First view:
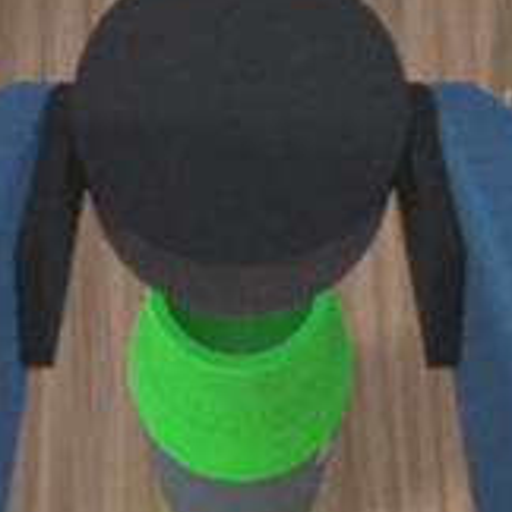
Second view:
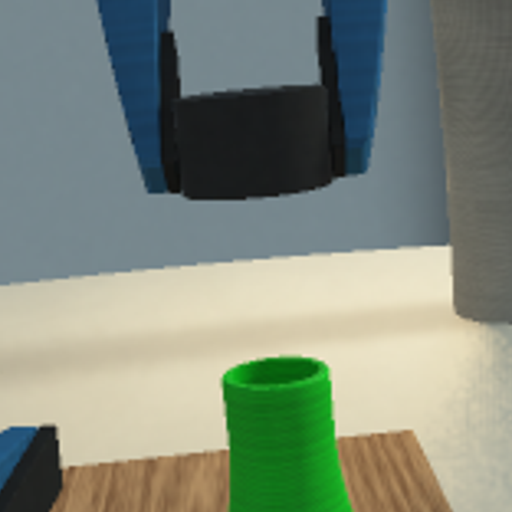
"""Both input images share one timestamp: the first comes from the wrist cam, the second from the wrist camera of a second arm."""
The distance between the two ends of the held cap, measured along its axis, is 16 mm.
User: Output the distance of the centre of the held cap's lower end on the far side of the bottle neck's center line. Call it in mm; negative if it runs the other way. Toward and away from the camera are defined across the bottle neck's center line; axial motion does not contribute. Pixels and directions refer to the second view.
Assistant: -1.2
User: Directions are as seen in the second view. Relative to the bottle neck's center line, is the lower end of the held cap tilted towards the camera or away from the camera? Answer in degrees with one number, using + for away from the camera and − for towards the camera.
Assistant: 0.0
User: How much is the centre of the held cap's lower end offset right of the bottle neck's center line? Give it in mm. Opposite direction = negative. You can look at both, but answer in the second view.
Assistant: -0.1
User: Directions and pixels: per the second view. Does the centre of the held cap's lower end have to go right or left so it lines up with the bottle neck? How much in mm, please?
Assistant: Right, 0.1 mm
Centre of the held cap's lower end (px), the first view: (240, 169)
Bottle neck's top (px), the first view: (239, 279)
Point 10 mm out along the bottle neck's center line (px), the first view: (239, 252)
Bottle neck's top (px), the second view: (275, 371)
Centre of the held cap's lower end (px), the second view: (257, 188)
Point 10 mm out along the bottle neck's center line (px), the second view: (269, 315)
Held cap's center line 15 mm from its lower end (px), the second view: (249, 97)
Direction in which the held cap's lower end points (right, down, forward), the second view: [0.07, 0.92, 0.38]
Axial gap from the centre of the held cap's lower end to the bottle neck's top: 31.8 mm
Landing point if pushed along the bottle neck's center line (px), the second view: (275, 373)
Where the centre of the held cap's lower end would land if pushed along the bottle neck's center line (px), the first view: (240, 267)
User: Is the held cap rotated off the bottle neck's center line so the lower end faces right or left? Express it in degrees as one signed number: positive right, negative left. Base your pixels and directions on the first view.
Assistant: 0.0
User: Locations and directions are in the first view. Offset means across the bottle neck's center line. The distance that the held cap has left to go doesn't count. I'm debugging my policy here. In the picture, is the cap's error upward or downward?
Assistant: Upward
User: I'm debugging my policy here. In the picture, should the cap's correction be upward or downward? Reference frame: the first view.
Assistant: Downward
